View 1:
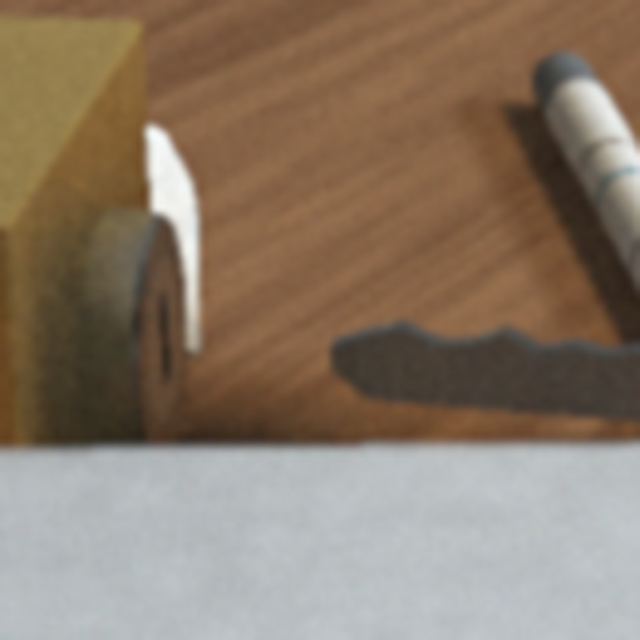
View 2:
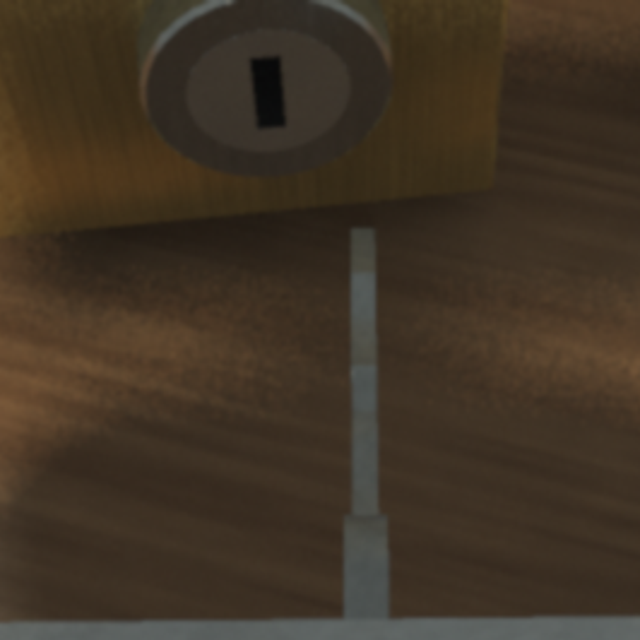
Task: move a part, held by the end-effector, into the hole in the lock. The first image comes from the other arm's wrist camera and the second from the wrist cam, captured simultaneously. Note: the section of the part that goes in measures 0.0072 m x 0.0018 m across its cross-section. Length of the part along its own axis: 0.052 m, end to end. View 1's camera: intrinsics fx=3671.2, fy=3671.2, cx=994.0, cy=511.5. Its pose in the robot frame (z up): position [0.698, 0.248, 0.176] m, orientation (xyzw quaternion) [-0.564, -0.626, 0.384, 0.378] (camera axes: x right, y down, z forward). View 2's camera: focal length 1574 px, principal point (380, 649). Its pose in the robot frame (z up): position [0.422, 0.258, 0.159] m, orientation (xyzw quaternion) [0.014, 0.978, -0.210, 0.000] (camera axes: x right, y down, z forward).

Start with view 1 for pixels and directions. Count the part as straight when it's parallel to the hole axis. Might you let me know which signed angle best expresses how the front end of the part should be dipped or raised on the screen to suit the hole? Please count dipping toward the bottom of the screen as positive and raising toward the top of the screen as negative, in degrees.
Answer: +3°
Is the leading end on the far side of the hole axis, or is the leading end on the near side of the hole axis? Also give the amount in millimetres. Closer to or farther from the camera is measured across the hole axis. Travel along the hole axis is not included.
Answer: Far side, 7.0 mm
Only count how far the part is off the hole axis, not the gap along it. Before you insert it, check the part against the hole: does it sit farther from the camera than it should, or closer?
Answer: Farther
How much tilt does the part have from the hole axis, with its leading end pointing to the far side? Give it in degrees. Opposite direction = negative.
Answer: +5
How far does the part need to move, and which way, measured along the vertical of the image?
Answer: 0.8 mm toward the top
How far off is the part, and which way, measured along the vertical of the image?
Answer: 0.8 mm toward the bottom
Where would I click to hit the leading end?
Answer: (333, 353)
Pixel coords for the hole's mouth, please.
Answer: (164, 338)
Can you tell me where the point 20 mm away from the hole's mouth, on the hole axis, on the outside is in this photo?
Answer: (413, 346)
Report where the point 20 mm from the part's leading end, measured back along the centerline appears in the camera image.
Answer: (572, 372)
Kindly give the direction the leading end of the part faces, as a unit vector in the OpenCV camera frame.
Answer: [-0.99, -0.08, 0.07]
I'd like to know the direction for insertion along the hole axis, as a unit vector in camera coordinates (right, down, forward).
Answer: [-1.00, -0.03, -0.03]
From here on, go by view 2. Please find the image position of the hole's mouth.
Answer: (268, 93)
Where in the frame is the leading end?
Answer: (362, 237)
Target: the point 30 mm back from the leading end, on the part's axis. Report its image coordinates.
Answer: (366, 575)
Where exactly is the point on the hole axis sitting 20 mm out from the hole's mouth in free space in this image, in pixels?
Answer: (291, 295)
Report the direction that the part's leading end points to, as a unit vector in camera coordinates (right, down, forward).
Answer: [-0.01, -0.91, 0.41]
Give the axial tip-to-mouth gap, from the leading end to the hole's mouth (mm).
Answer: 12.5 mm
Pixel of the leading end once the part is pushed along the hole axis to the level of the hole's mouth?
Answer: (346, 116)
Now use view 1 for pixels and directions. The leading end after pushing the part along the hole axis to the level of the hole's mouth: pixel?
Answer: (181, 348)
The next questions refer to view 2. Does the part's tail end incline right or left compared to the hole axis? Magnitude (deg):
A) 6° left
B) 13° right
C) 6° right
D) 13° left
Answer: A
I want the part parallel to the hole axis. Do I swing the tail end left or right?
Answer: Right
